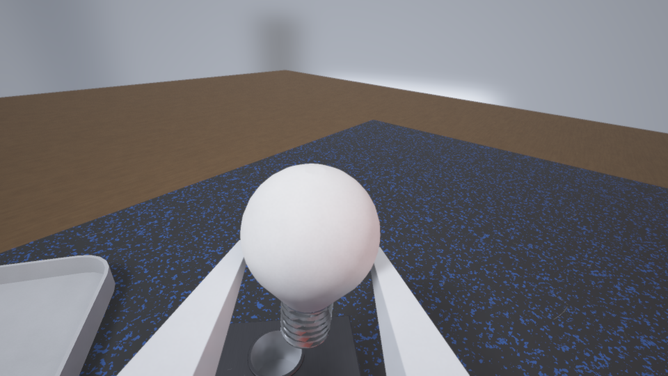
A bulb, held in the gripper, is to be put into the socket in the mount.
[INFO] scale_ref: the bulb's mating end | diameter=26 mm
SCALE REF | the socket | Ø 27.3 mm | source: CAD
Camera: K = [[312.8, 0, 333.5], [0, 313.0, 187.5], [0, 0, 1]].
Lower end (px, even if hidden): x=305, y=328
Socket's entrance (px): x=276, y=352
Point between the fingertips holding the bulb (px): x=310, y=245
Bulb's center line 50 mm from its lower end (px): x=310, y=250
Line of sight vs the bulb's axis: 39°
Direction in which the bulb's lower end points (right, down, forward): [-0.08, 0.89, 0.44]
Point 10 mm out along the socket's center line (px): x=275, y=340
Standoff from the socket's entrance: 19.2 mm
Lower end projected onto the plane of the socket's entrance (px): x=305, y=352
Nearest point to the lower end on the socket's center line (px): x=275, y=328

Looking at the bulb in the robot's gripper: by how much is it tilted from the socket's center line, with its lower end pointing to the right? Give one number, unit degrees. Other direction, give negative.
-2

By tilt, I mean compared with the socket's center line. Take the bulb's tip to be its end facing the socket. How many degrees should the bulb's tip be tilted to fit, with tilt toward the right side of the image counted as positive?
2°

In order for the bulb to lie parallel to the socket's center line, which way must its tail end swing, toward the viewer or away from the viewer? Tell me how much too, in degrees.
Toward, 1°

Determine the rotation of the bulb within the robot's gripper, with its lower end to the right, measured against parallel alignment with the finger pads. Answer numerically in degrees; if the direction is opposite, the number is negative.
0

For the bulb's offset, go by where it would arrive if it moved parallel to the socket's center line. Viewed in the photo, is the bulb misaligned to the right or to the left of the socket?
Right

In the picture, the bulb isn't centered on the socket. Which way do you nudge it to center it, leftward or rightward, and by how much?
Leftward, 15.5 mm
